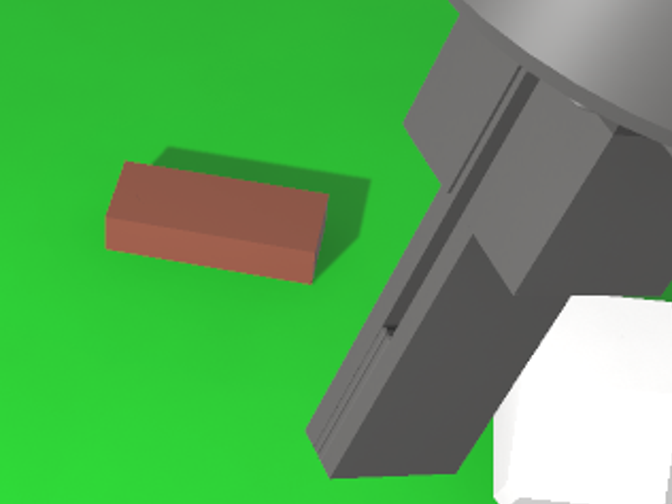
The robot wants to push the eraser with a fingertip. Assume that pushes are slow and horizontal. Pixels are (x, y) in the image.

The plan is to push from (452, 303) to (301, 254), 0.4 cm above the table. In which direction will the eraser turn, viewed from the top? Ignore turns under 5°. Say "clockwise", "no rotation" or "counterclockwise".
no rotation
